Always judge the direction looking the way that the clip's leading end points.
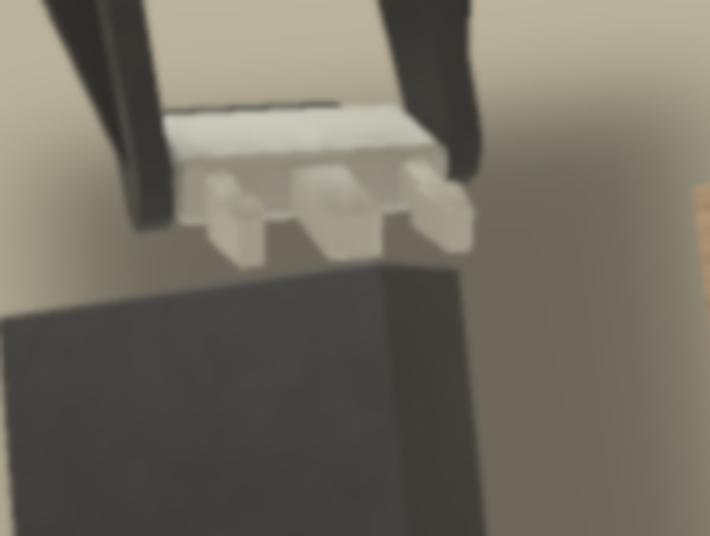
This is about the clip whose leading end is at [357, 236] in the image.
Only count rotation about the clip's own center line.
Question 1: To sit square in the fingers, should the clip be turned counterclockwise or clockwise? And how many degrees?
Clockwise, 5 deg
